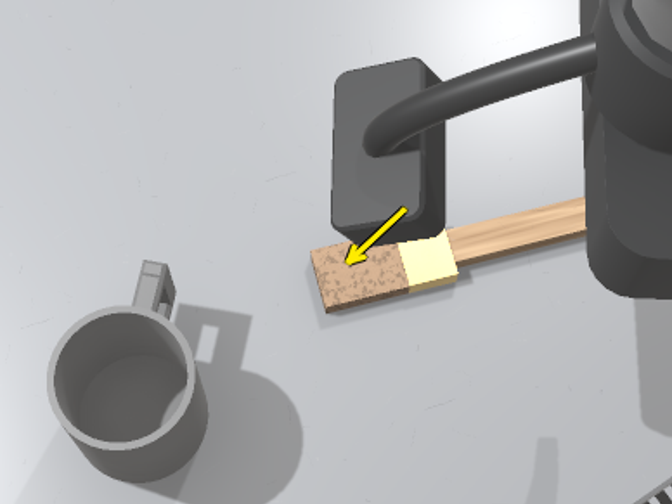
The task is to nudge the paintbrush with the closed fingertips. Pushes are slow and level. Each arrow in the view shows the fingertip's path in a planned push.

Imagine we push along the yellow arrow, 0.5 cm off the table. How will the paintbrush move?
It slides, and turns counterclockwise by about 10° (seen from above).
